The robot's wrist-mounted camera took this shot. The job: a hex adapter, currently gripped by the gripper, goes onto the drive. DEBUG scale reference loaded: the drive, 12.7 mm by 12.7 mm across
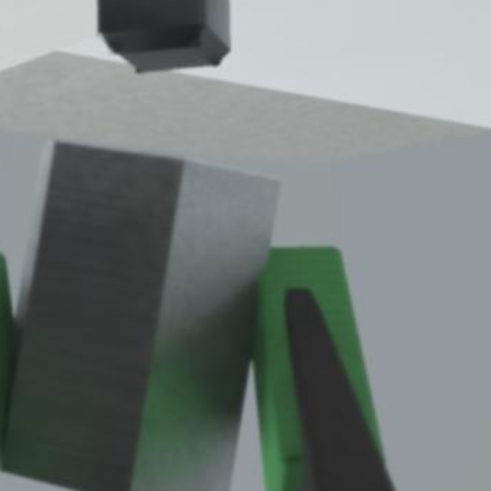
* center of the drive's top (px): (166,60)
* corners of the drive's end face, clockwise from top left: (106,53), (198,44), (221,67), (137,75)
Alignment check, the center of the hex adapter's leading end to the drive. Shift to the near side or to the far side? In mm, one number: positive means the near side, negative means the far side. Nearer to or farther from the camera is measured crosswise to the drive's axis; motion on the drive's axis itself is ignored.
-4.2
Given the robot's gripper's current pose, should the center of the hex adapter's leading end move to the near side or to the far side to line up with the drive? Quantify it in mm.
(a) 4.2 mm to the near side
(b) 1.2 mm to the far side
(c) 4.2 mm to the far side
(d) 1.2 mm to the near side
c
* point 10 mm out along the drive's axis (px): (167,147)
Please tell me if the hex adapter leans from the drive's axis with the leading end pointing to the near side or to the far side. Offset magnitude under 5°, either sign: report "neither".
near side
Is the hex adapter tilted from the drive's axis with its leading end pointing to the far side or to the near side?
near side
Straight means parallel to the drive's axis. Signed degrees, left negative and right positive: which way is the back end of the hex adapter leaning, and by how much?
-10°
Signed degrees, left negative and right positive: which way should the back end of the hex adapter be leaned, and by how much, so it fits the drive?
+10°
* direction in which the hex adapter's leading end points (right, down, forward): [0.16, -0.99, 0.00]
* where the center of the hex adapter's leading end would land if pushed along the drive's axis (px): (156,50)
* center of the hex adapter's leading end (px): (158,159)
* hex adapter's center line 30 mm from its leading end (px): (113,431)
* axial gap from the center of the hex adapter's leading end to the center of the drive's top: 12.1 mm
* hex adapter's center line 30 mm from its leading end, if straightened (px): (161,440)
